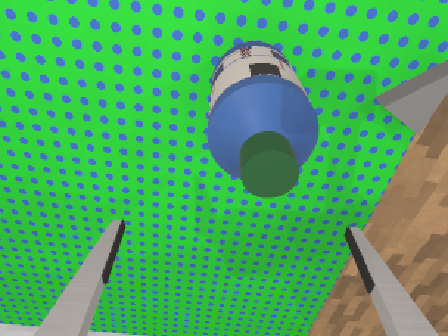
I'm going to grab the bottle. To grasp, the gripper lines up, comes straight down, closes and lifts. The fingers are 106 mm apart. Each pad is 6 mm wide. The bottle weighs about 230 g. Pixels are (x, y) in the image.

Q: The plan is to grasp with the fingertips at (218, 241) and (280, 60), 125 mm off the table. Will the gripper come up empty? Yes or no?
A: Yes
